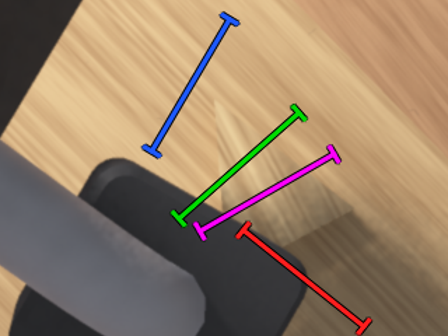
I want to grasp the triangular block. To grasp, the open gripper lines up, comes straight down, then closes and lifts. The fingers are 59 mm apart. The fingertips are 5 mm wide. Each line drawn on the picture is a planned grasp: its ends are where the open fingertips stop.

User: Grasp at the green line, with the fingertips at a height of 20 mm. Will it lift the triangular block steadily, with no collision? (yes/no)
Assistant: no
